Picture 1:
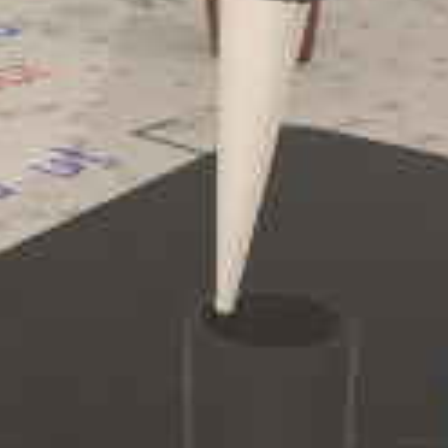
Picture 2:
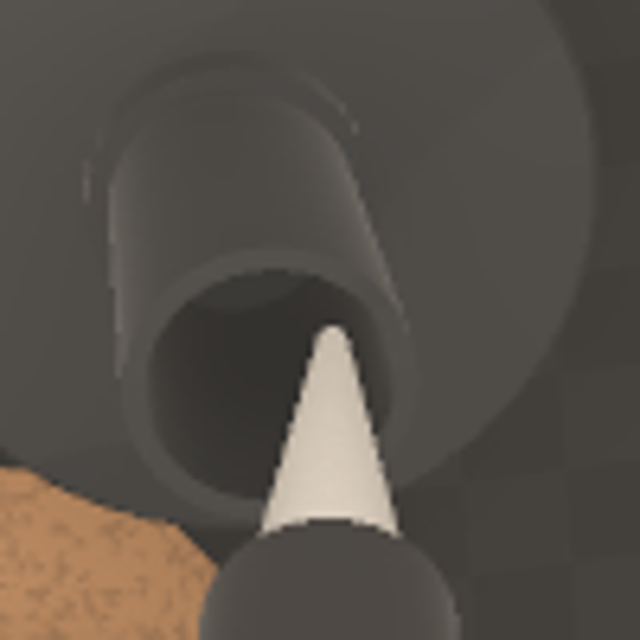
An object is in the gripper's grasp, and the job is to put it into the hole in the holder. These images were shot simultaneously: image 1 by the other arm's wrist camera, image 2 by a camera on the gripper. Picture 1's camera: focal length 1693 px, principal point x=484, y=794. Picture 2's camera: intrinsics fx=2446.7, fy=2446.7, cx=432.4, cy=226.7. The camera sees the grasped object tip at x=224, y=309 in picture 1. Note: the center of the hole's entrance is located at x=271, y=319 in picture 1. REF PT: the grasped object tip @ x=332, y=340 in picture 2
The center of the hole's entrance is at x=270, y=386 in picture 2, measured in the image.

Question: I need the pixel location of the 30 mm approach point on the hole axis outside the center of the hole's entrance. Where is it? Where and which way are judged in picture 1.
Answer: x=275, y=73
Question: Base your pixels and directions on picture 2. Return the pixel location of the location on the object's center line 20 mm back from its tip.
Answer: x=330, y=469
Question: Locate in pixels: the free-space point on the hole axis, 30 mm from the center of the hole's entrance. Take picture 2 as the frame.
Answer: x=311, y=576
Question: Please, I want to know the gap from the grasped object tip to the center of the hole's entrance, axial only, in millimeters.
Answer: 1.4
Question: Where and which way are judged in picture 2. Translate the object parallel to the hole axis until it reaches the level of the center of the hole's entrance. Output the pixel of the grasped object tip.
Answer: x=330, y=332
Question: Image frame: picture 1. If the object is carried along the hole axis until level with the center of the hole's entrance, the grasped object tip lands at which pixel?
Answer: x=224, y=319
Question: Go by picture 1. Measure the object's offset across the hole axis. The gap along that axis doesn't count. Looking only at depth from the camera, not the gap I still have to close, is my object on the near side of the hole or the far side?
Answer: It's on the near side.
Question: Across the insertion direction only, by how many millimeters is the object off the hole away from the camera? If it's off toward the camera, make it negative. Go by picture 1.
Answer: -0.9 mm
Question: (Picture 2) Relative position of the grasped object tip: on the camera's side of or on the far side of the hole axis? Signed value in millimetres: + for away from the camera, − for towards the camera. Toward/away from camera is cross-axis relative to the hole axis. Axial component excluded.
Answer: -3.0
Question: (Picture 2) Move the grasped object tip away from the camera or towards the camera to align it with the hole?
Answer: away
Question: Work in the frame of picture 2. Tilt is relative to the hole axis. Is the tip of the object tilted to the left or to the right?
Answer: The tip is tilted to the right.
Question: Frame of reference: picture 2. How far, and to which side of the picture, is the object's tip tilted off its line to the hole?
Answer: 7.0° to the right
